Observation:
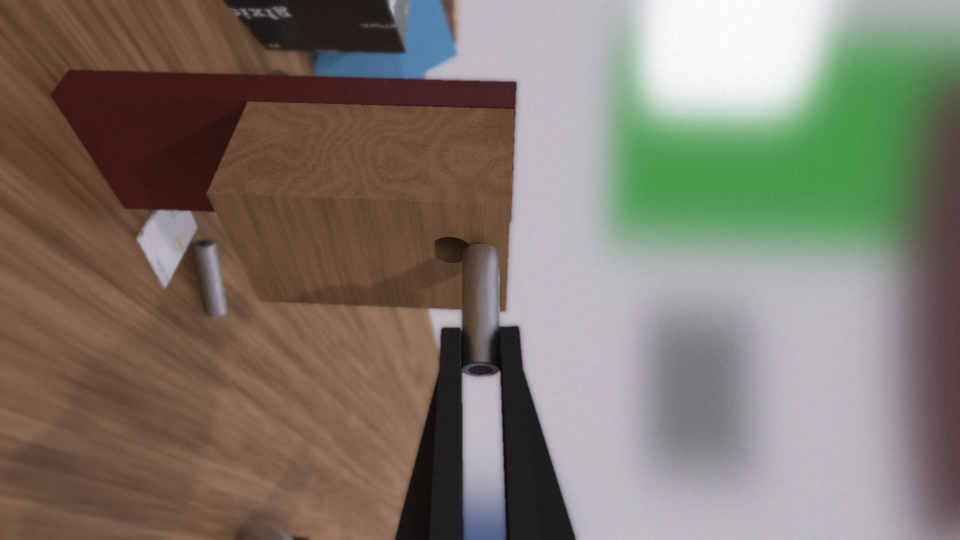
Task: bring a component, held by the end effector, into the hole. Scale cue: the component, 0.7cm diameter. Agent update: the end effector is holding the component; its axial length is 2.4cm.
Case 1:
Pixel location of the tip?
(480,253)
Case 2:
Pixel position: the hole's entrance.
(451,250)
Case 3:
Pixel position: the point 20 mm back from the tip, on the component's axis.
(480,349)
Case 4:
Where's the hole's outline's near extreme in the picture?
(452,237)
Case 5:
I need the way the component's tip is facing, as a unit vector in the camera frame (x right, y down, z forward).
[0.00, -0.86, 0.50]
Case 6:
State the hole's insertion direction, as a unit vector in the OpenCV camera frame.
[0.06, -0.79, 0.61]
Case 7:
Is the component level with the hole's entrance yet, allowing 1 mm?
Yes
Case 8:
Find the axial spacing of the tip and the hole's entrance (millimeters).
0.7 mm
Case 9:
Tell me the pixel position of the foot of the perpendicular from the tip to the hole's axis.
(450,252)
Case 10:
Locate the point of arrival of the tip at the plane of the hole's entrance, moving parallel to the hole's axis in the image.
(481,250)
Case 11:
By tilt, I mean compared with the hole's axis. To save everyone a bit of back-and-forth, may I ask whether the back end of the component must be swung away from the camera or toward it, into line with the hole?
Toward
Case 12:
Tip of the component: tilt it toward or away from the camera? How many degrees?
Away, 7°
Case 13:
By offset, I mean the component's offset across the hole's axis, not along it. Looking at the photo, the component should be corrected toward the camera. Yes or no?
No
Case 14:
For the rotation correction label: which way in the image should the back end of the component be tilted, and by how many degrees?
Left, 4°
